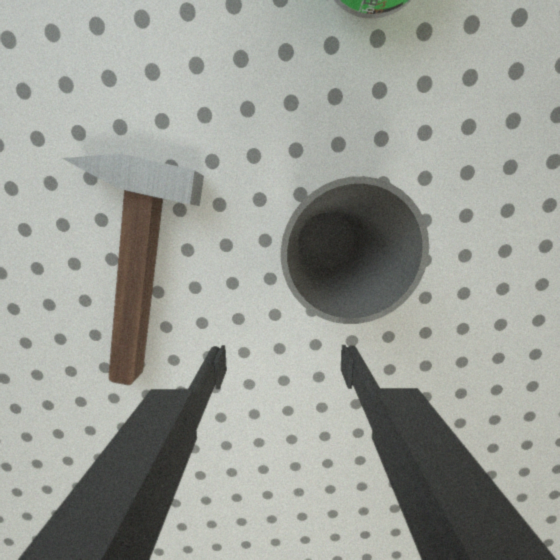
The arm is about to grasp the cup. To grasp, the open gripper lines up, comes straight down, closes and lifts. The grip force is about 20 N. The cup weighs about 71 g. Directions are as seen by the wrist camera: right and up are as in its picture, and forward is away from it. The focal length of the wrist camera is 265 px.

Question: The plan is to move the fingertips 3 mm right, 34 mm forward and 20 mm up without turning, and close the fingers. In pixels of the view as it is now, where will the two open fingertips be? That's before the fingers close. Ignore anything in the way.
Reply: (240, 315) and (333, 314)

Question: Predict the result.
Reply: A finger hits the cup on the way in.

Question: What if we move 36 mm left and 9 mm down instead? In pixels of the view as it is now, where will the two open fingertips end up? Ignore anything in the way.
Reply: (162, 373) and (276, 373)

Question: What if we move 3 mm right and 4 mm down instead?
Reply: (232, 365) and (346, 365)

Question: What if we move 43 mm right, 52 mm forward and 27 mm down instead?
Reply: (296, 373) and (381, 372)

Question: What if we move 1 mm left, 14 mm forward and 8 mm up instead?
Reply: (228, 338) and (333, 337)
